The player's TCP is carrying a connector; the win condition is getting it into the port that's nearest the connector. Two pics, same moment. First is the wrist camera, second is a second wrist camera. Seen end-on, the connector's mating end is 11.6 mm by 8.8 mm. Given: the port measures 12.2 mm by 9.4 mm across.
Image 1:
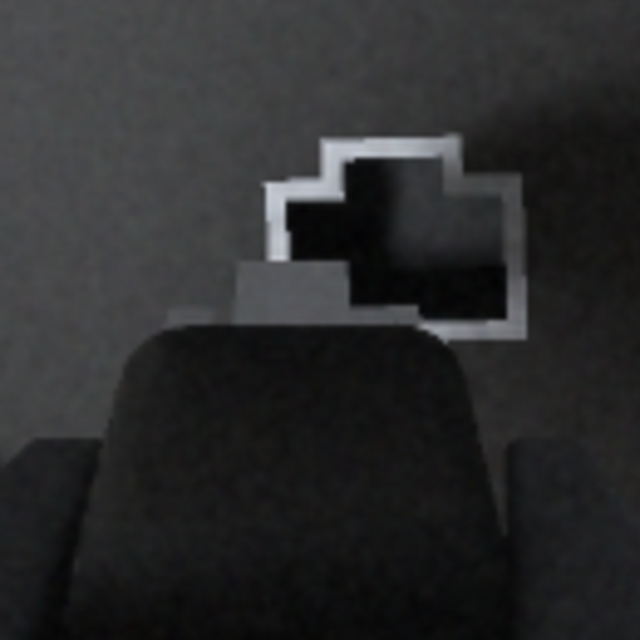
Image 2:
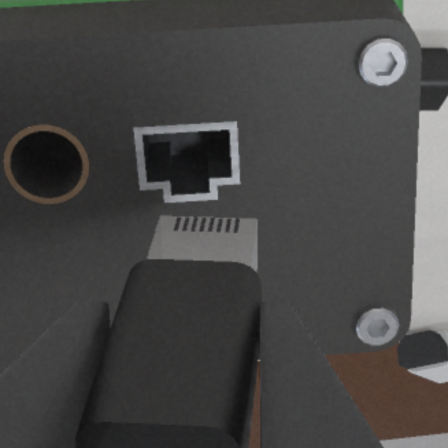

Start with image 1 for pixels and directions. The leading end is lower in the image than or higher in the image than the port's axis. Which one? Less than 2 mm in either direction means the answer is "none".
none
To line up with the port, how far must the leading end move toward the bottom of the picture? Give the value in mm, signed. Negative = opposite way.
0.0
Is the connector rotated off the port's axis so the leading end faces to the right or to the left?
Left
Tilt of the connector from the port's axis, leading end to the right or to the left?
Left
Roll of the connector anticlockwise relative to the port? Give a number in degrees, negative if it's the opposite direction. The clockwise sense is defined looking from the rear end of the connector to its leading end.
-2.5
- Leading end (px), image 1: (294, 375)
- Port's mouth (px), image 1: (397, 260)
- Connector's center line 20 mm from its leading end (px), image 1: (294, 489)
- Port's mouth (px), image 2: (187, 156)
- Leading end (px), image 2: (209, 241)
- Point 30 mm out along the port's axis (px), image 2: (190, 255)
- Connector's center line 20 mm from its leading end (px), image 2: (190, 329)
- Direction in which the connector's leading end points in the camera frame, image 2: [0.07, -0.54, 0.84]
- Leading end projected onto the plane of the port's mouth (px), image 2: (204, 155)
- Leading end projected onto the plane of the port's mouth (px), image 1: (355, 260)
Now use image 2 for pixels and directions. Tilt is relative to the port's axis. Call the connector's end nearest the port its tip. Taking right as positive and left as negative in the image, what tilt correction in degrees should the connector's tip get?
-7.3°
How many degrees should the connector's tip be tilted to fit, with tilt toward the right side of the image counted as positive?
-7.3°
